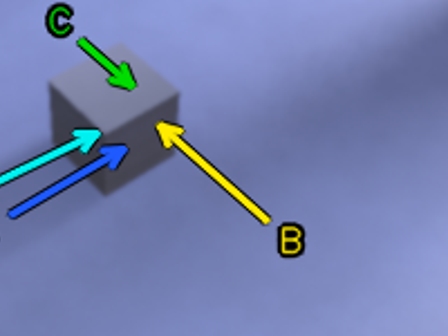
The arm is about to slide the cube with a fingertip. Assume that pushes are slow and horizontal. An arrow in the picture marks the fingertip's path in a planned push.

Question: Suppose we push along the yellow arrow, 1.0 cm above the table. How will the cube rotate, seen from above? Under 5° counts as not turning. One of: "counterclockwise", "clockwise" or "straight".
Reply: counterclockwise
